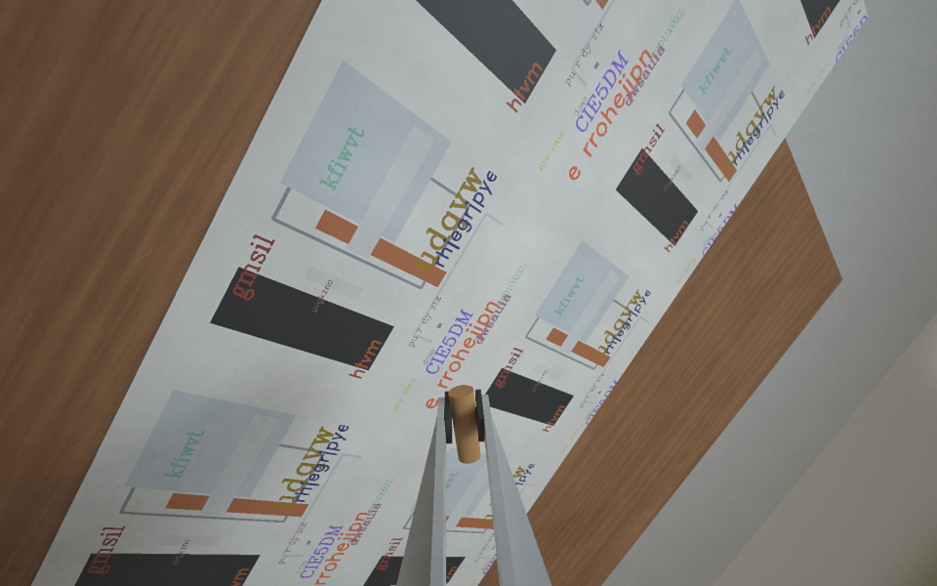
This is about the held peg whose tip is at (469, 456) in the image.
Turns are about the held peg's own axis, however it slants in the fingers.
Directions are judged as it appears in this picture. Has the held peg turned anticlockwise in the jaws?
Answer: yes
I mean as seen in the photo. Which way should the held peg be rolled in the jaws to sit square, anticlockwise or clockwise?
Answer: clockwise
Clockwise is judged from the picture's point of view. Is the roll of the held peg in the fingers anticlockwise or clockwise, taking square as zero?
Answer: anticlockwise
